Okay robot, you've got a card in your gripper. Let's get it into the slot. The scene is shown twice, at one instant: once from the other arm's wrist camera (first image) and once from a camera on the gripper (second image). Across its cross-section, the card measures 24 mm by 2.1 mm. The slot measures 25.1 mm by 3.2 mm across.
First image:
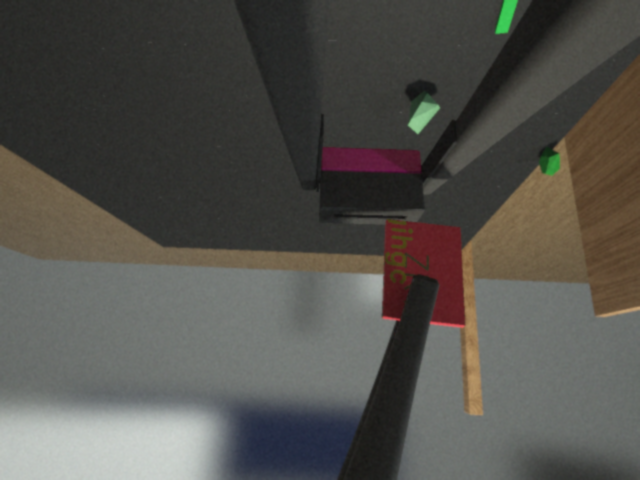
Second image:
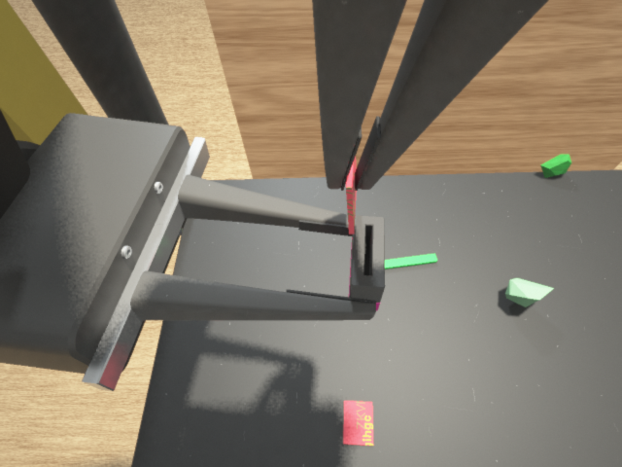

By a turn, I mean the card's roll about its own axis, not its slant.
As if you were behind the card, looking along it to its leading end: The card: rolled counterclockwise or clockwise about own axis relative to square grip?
clockwise
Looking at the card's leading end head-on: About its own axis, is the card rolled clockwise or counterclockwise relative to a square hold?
counterclockwise
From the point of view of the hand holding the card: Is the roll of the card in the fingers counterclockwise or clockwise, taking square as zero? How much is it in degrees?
clockwise, 7°
